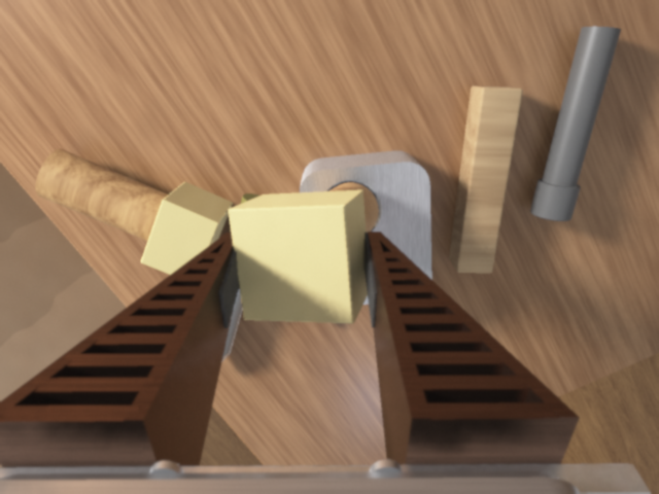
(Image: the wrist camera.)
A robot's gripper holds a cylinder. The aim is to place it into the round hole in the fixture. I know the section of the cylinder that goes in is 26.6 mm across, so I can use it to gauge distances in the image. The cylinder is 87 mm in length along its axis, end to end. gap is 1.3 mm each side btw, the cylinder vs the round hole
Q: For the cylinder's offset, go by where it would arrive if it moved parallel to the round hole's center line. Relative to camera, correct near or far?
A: Far

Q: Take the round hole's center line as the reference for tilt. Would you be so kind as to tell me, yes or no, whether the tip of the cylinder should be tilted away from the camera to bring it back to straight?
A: No

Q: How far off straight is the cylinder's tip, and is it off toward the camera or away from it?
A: 8°, away from the camera

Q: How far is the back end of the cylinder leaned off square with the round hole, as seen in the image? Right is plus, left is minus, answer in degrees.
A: -14°

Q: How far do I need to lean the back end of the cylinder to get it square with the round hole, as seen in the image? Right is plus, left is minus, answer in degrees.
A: 14°
